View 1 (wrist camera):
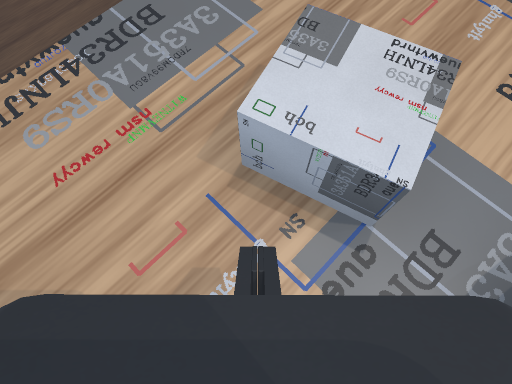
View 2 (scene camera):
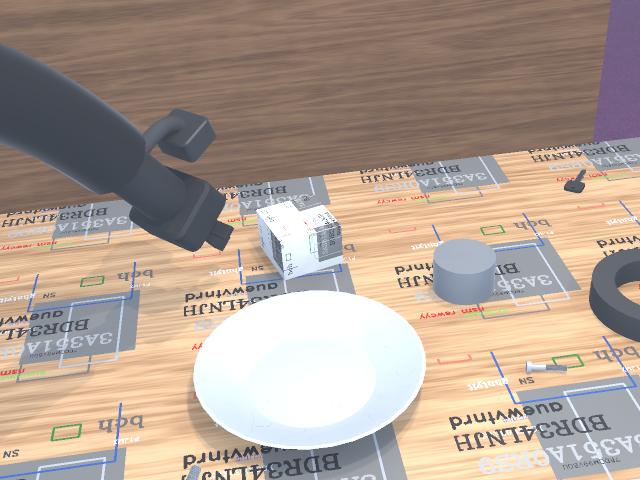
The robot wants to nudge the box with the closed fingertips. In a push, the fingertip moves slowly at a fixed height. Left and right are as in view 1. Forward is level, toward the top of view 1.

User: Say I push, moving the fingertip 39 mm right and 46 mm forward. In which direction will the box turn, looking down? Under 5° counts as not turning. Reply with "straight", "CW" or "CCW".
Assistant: CCW

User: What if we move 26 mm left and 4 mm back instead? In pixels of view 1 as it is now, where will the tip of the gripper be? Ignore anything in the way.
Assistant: [179, 279]

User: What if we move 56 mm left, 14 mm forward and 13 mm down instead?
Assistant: [110, 237]
